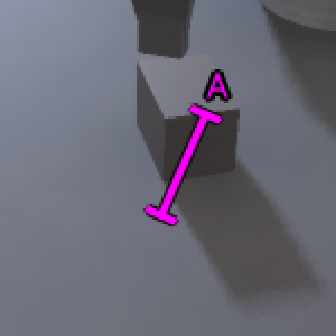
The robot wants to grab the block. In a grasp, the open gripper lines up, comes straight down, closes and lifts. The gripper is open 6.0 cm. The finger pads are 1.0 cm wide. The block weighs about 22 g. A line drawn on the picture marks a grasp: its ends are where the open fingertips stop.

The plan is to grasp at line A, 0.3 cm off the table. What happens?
A finger hits the block on the way in.
